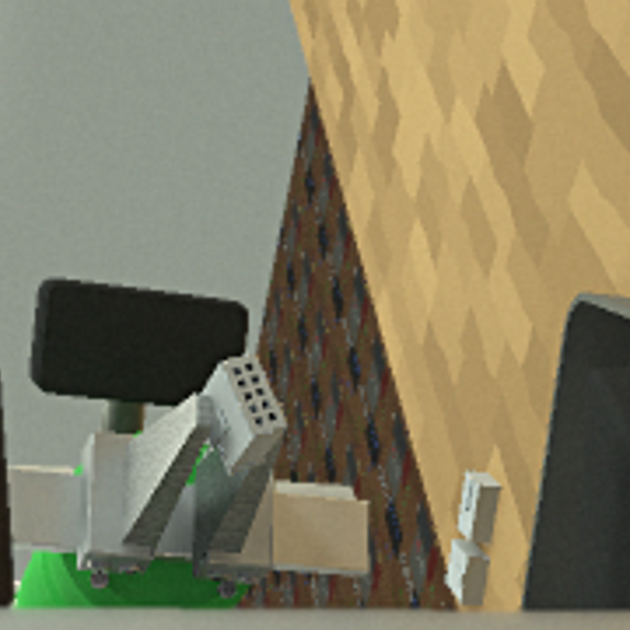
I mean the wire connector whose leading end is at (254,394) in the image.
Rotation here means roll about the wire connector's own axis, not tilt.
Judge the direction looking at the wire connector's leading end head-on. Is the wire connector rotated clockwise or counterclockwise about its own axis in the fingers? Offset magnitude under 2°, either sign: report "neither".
counterclockwise
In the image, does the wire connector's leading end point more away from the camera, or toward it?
toward
